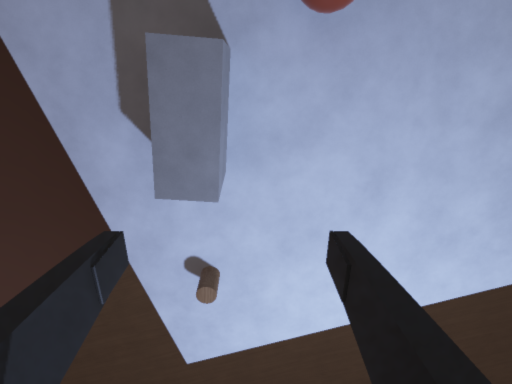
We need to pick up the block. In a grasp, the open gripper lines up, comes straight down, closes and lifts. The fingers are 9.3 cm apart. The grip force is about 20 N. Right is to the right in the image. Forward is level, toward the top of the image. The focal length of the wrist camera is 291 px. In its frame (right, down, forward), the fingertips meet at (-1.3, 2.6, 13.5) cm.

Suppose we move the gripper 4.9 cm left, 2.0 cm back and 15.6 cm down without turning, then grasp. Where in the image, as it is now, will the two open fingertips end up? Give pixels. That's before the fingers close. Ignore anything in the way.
(141, 178) and (236, 178)

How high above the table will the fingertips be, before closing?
6.6 cm

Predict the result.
It swings in the fingers, since they grip too far from its center of mass.
